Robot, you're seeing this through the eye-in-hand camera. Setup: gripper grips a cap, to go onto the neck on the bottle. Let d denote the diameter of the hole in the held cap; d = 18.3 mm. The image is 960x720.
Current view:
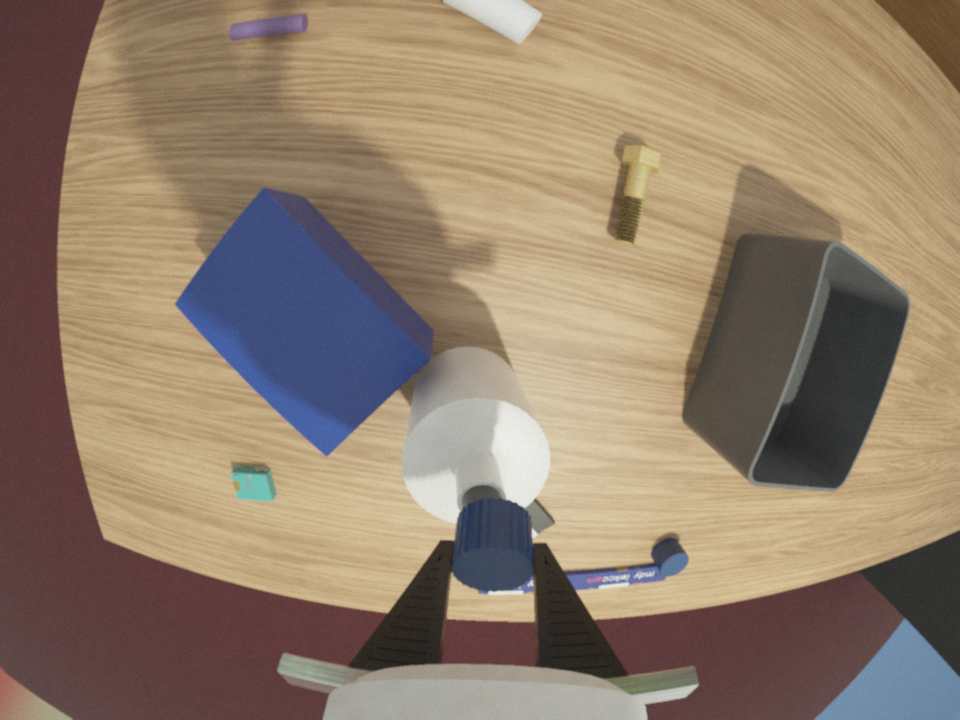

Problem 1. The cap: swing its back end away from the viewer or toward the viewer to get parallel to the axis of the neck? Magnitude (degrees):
10 degrees toward
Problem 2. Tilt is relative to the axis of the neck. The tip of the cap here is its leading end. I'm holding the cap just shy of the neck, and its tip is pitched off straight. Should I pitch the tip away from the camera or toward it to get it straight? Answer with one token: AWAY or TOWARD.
AWAY
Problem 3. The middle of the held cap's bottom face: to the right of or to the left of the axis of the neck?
Right
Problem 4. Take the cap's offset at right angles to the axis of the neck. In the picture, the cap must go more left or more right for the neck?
More left
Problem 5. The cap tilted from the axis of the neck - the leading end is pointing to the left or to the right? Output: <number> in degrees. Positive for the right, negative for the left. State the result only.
9
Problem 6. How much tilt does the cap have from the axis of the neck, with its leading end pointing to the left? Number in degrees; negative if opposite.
-9
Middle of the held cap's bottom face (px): (494, 523)
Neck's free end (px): (481, 501)
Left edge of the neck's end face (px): (457, 505)
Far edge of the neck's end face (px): (484, 520)
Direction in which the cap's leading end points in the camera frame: [0.05, -0.46, 0.88]
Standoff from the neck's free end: 0.0132 m
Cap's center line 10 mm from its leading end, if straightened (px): (497, 543)
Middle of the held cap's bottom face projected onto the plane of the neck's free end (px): (490, 499)
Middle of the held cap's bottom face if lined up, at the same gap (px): (485, 525)
